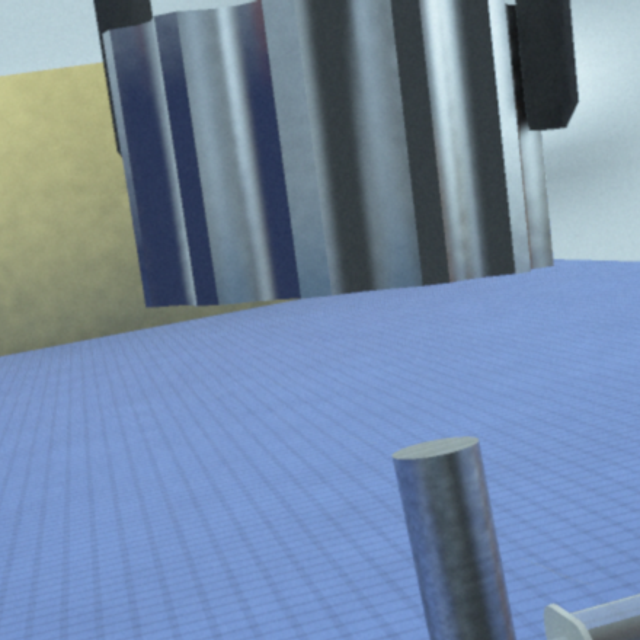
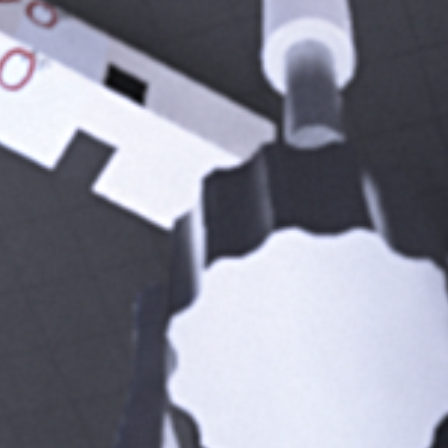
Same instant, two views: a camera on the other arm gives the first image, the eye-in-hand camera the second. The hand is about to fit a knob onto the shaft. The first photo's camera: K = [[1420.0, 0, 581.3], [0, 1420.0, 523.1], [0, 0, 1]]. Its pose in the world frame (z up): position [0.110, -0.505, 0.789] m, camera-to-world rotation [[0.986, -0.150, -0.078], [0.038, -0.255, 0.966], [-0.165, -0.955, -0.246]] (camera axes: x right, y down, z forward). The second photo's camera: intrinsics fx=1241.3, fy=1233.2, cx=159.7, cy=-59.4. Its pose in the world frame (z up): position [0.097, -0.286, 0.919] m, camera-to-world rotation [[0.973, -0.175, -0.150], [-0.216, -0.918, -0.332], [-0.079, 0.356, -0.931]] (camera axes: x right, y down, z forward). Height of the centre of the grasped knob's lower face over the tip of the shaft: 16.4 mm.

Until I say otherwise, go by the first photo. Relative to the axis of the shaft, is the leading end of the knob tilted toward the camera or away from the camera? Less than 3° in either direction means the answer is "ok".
ok
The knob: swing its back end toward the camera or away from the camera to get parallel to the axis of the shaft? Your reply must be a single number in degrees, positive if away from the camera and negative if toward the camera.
-1.0
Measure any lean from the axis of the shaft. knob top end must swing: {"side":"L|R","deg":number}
{"side":"L","deg":4.5}
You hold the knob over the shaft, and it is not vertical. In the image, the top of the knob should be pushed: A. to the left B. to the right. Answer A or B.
A
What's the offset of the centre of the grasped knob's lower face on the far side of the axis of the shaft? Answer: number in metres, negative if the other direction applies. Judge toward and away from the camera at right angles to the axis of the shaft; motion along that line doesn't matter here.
-0.005
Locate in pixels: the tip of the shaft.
[435, 447]
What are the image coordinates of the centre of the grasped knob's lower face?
[352, 284]
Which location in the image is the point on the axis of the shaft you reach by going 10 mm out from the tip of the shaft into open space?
[414, 342]
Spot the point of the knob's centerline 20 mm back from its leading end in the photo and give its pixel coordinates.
[322, 43]
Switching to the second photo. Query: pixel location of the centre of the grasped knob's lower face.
[302, 258]
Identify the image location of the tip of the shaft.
[315, 151]
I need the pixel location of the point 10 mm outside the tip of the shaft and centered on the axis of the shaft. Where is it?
[318, 190]
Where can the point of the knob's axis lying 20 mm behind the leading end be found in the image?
[318, 354]
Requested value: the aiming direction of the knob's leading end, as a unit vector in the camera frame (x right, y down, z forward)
[0.01, -0.31, 0.95]
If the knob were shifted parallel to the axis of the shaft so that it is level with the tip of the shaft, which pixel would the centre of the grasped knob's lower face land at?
[299, 189]
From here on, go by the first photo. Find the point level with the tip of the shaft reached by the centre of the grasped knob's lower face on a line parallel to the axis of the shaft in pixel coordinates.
[389, 466]
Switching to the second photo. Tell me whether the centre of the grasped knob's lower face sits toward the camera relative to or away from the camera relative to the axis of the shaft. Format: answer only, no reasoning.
Away
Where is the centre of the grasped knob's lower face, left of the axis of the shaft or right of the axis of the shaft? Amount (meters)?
Left, 0.003 m
